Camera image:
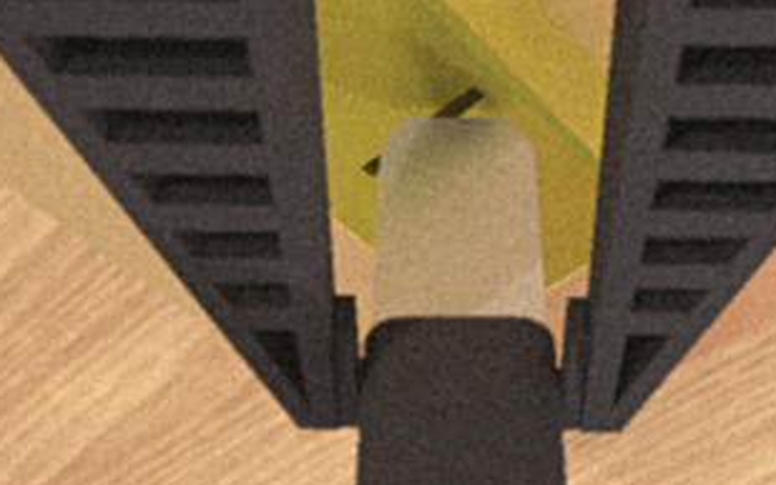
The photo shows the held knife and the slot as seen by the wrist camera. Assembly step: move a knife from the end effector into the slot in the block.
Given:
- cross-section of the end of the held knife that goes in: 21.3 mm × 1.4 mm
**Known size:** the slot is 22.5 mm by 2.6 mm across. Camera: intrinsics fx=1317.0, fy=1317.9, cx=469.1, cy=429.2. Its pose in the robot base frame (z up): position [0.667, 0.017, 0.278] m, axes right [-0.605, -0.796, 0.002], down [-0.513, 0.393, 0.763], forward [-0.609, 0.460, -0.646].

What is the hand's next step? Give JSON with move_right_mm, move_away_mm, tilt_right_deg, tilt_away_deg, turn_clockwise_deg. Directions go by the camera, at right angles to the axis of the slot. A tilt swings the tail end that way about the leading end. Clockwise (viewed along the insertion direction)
{"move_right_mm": -5.2, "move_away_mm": 4.1, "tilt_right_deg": -1, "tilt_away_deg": 2, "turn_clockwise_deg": -41}
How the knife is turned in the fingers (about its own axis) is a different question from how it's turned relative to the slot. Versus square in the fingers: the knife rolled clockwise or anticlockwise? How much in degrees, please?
0°
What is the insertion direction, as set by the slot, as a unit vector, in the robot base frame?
[0.00, 0.00, -1.00]
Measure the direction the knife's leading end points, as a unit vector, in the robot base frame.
[-0.02, 0.03, -1.00]
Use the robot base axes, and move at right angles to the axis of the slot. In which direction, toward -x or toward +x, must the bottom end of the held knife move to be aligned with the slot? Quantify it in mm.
+x, 0.1 mm
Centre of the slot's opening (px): (421, 134)
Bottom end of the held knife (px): (456, 119)
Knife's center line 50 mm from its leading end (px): (459, 366)
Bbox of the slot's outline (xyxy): [359, 86, 485, 179]
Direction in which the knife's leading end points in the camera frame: [-0.01, -0.74, 0.67]
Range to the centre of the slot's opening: 19.9 cm
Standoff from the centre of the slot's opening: 1.7 mm
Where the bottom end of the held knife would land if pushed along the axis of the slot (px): (456, 112)
